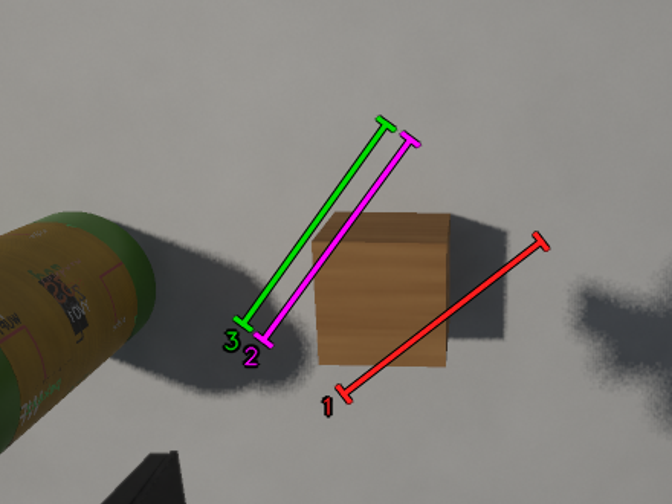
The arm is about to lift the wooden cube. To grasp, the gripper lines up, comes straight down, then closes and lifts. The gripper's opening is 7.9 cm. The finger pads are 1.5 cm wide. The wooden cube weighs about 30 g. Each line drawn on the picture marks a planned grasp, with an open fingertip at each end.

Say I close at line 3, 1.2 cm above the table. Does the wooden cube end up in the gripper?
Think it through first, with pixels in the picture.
Open fingertips: [243, 324] and [386, 124]
Way in: clear.
The fingers overlap it by 2.4 cm from their tips.
They only catch its edge, so the first finger pushes it aside.
Answer: No.
